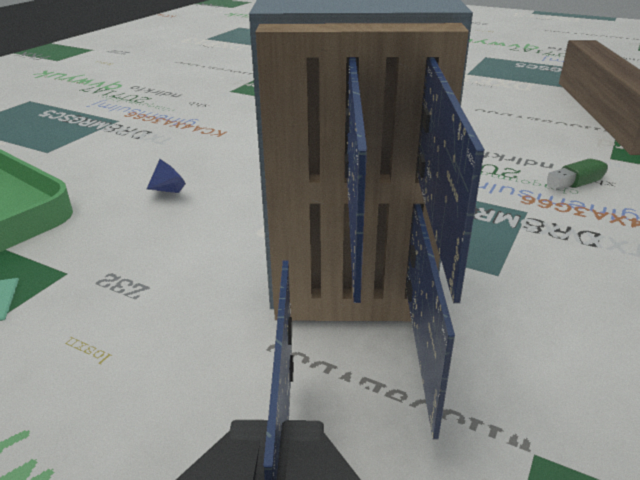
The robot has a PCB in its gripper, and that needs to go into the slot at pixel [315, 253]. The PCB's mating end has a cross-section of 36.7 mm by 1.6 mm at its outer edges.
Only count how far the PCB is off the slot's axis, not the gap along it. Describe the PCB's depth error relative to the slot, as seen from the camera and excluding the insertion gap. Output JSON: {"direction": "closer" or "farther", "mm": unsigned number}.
{"direction": "farther", "mm": 1.4}
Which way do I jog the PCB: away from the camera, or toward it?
toward
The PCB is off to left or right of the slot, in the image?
Left
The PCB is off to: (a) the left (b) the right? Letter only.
a
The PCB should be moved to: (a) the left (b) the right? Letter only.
b
